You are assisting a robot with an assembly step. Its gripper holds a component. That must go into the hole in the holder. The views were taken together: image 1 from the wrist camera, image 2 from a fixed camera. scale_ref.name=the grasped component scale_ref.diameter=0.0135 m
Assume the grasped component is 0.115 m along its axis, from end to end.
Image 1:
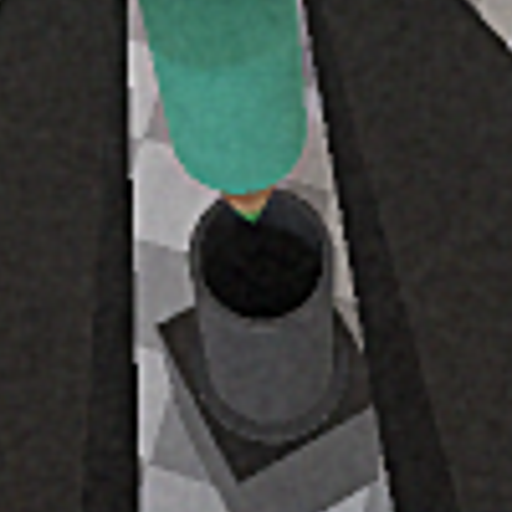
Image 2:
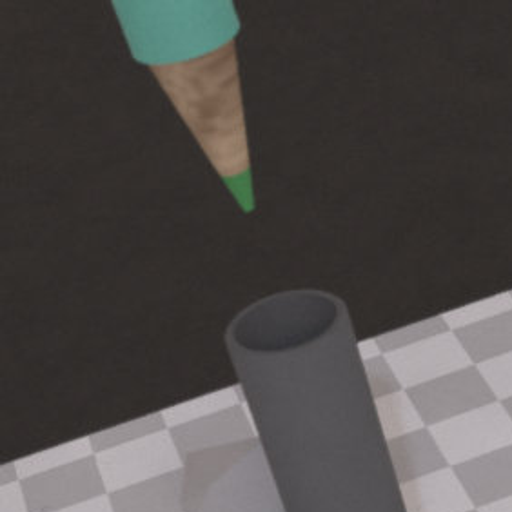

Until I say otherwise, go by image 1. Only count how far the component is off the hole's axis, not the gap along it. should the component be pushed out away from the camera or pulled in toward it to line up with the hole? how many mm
pushed out away from the camera, 1 mm
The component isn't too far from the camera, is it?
No, it isn't.
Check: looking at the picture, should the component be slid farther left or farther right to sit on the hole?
Farther right
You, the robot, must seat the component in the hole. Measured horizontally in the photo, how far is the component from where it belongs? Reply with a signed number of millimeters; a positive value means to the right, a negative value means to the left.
-1 mm
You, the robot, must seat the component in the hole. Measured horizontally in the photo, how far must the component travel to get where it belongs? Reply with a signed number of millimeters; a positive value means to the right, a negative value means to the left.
+1 mm
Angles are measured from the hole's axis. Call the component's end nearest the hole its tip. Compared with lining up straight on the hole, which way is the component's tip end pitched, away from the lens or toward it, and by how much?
Toward the lens, 2.3°
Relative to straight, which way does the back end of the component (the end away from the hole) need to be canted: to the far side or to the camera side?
Camera side
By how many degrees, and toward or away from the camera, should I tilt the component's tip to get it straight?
2.3 degrees, away from the camera.
